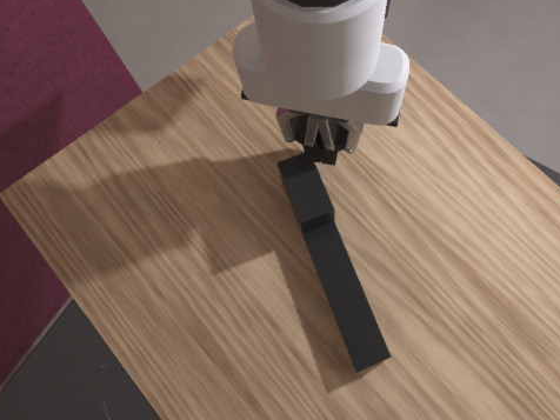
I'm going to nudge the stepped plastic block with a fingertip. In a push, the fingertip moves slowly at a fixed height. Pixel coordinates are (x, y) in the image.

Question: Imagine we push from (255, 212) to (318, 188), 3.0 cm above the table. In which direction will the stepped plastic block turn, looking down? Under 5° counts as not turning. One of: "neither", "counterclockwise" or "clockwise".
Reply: clockwise

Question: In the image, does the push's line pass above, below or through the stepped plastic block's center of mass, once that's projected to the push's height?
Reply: Above it

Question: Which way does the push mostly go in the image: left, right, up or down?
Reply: right
